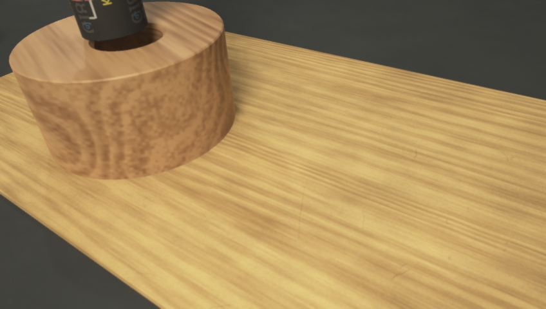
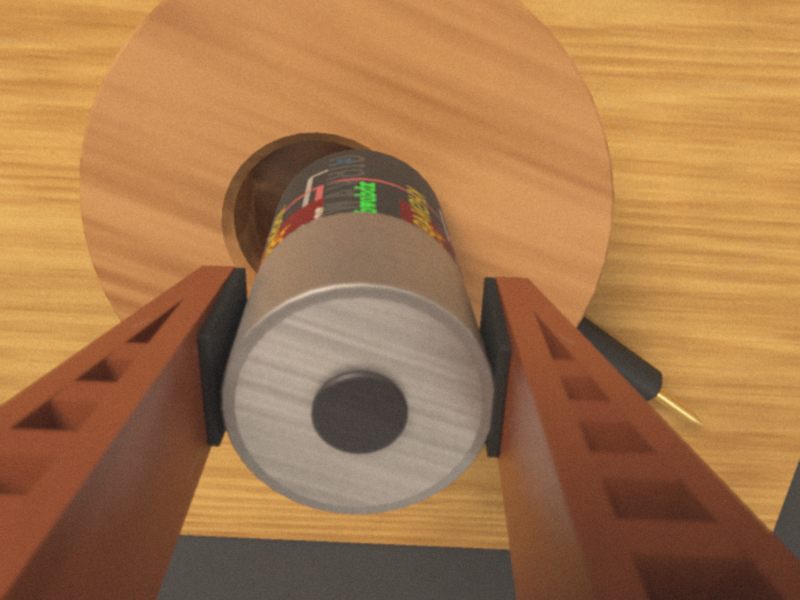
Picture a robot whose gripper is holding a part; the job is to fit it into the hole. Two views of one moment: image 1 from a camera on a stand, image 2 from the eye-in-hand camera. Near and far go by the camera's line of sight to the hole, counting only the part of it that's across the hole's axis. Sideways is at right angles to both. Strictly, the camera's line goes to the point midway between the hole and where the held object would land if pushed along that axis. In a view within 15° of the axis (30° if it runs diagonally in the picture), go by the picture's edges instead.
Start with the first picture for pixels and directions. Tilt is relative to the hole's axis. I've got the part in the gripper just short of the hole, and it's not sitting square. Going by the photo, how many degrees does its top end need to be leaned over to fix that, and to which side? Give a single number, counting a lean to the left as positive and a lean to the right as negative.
-2°

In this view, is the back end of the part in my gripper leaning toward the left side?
Yes

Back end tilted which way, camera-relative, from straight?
Away from the camera.

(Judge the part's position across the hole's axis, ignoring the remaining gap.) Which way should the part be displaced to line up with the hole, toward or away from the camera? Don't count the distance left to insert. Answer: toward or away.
toward

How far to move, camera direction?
6.6 mm toward the camera.

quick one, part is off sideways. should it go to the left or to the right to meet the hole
to the right
